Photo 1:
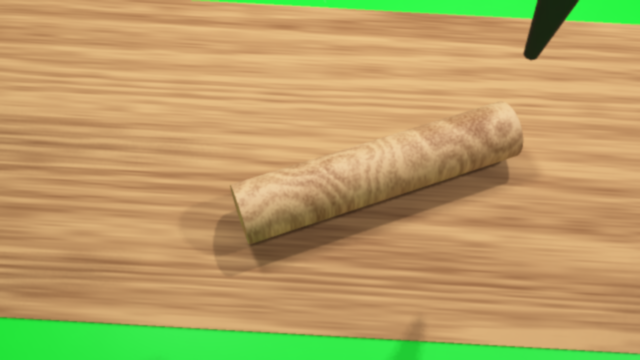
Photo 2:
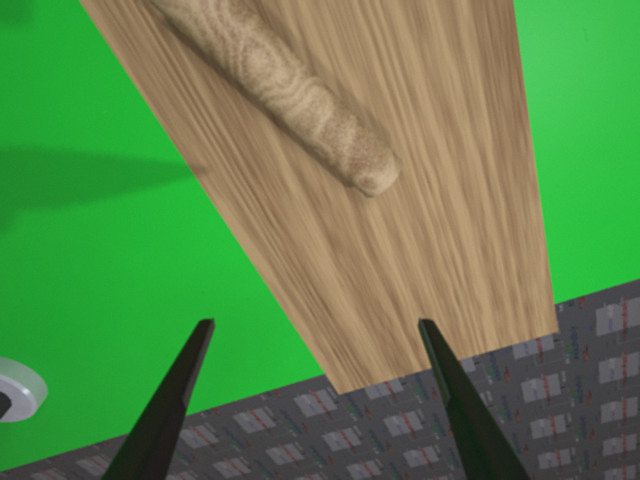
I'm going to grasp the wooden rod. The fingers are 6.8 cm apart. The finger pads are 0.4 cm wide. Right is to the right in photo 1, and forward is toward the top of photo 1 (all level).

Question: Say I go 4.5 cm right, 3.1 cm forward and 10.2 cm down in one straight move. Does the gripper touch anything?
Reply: No
